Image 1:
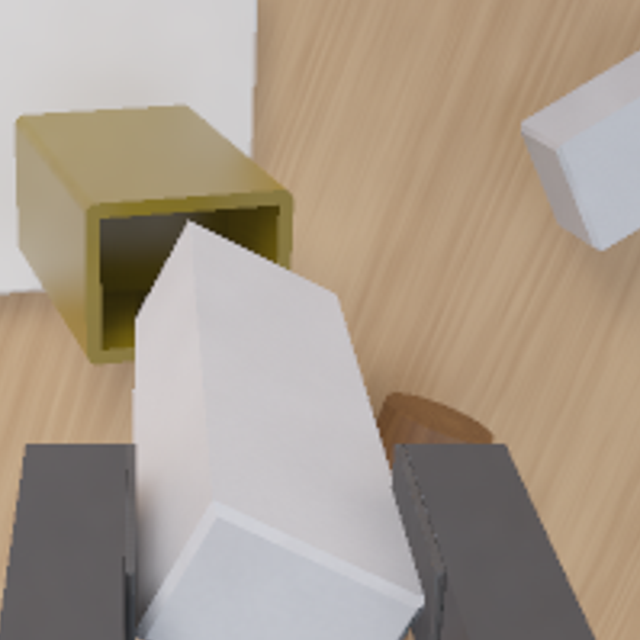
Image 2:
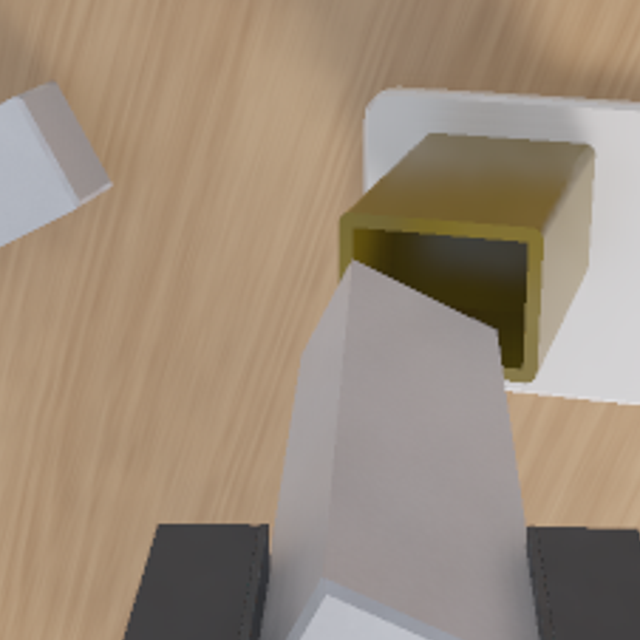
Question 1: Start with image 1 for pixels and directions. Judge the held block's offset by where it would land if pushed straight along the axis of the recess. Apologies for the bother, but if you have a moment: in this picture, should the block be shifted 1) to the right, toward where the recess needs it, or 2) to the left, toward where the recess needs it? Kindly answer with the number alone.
2

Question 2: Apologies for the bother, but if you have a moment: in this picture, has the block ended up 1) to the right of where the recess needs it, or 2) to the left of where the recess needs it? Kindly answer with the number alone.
1

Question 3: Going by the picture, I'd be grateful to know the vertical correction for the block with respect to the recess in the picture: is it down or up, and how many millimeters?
Down, 1 mm

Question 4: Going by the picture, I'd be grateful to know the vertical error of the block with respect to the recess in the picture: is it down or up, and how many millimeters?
Up, 1 mm

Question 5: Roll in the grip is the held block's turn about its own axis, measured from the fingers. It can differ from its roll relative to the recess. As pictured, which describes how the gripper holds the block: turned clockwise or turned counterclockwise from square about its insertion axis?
It's held turned clockwise from square.

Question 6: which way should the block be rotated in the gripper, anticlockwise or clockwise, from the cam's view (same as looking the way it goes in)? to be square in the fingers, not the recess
anticlockwise

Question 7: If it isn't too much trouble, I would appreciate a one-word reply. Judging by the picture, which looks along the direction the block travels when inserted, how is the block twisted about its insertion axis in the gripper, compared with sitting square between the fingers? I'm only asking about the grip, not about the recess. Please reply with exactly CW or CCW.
CW

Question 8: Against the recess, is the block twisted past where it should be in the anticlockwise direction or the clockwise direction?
clockwise

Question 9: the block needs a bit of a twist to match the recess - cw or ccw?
ccw

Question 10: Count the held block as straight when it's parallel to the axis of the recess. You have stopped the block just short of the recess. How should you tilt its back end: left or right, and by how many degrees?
Right, 14.6°
